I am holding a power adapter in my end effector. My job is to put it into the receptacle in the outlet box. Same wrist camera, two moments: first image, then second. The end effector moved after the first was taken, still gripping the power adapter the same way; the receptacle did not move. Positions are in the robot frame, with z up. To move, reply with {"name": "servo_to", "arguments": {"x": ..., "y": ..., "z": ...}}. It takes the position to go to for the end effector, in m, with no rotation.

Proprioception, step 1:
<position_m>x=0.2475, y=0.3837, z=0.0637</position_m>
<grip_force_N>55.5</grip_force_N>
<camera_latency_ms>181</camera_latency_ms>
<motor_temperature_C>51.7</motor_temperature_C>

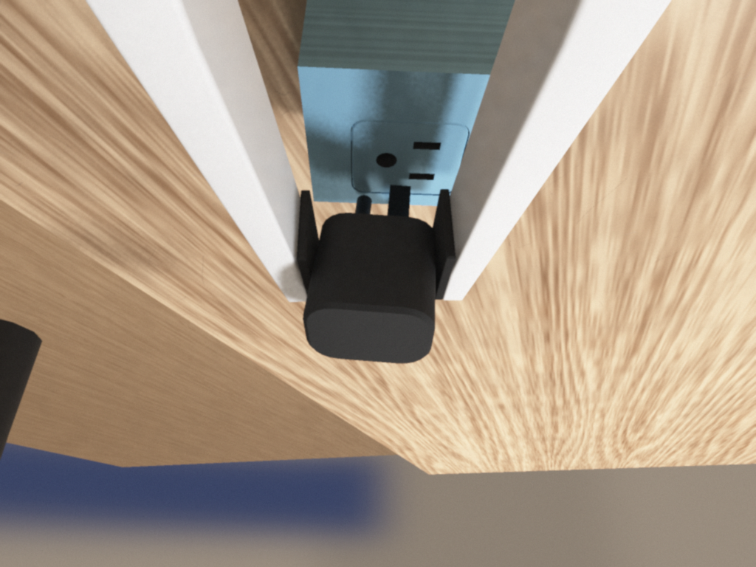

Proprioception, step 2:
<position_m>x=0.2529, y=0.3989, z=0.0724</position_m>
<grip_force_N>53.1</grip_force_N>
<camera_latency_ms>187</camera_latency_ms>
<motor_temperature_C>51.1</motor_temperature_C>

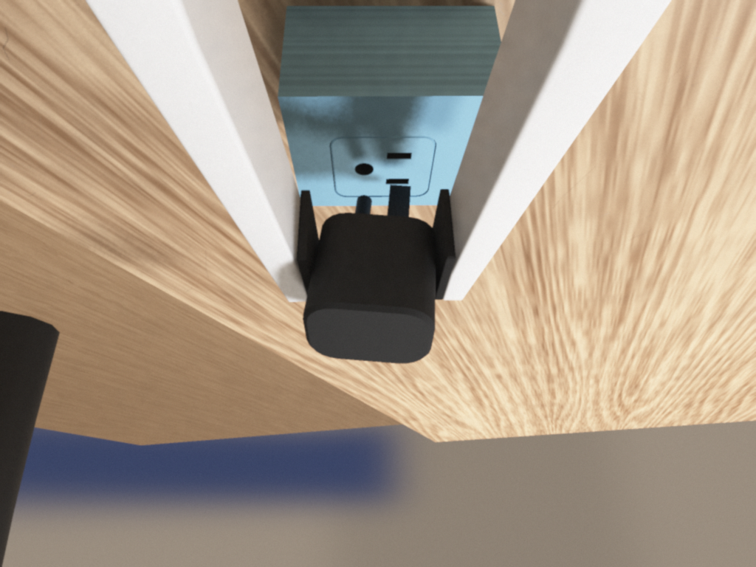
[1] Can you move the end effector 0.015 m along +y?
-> {"name": "servo_to", "arguments": {"x": 0.2529, "y": 0.4139, "z": 0.0724}}

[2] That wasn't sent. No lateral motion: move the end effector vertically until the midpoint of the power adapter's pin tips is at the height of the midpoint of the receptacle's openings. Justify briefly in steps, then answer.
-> Now at x=0.2529, y=0.3989, z=0.0724
Move by x=0.0000, y=0.0000, z=-0.0113
x: 0.2529 + 0.0000 = 0.2529
y: 0.3989 + 0.0000 = 0.3989
z: 0.0724 - 0.0113 = 0.0611
Answer: {"name": "servo_to", "arguments": {"x": 0.2529, "y": 0.3989, "z": 0.0611}}

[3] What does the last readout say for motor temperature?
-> 51.1 C

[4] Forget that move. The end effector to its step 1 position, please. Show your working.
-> Now at x=0.2529, y=0.3989, z=0.0724
Move by x=-0.0054, y=-0.0152, z=-0.0087
x: 0.2529 - 0.0054 = 0.2475
y: 0.3989 - 0.0152 = 0.3837
z: 0.0724 - 0.0087 = 0.0637
Answer: {"name": "servo_to", "arguments": {"x": 0.2475, "y": 0.3837, "z": 0.0637}}
